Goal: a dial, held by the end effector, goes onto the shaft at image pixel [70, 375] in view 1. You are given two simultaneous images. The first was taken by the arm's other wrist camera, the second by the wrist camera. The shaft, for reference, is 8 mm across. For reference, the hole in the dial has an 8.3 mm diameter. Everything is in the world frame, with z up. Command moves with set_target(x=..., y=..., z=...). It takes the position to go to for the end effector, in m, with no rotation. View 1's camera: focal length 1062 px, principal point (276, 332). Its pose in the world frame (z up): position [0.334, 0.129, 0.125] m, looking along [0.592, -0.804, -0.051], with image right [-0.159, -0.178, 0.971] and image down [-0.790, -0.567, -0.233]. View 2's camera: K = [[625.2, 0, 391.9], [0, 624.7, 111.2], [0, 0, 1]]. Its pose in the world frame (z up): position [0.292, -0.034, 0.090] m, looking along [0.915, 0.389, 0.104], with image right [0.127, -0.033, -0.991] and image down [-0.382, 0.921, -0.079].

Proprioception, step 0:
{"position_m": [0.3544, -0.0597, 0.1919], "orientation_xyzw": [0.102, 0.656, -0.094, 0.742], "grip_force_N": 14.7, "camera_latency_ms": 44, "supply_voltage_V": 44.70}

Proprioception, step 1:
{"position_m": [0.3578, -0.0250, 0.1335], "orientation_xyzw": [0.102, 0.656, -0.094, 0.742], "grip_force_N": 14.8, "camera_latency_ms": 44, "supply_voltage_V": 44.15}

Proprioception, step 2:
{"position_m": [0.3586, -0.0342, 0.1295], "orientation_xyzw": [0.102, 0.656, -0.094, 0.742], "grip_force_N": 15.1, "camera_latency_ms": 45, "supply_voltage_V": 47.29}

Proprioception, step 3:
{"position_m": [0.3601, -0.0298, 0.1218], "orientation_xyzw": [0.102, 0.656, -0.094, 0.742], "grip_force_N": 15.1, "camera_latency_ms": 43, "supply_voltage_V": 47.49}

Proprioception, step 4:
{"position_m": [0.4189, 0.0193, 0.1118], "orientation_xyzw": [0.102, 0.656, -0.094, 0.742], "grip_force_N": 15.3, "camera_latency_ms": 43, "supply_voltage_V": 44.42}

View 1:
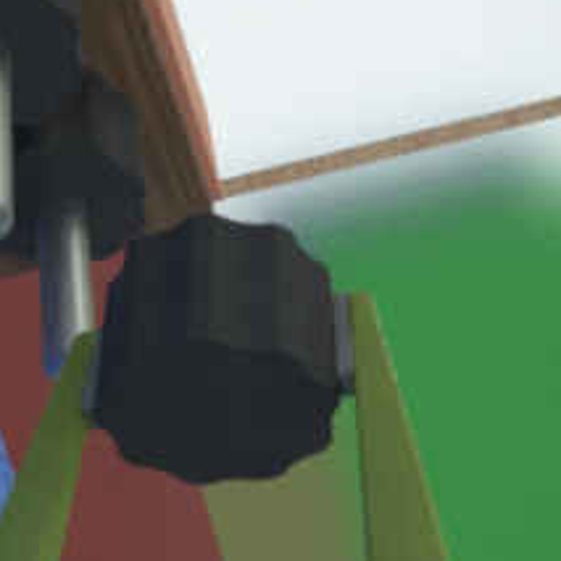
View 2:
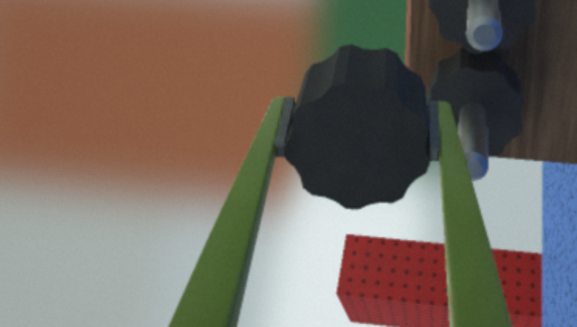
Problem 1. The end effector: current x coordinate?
0.4189

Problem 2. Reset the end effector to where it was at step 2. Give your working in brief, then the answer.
Now at [0.4189, 0.0193, 0.1118]
Move by [-0.0603, -0.0535, 0.0177]
x: 0.4189 - 0.0603 = 0.3586
y: 0.0193 - 0.0535 = -0.0342
z: 0.1118 + 0.0177 = 0.1295
=> set_target(x=0.3586, y=-0.0342, z=0.1295)
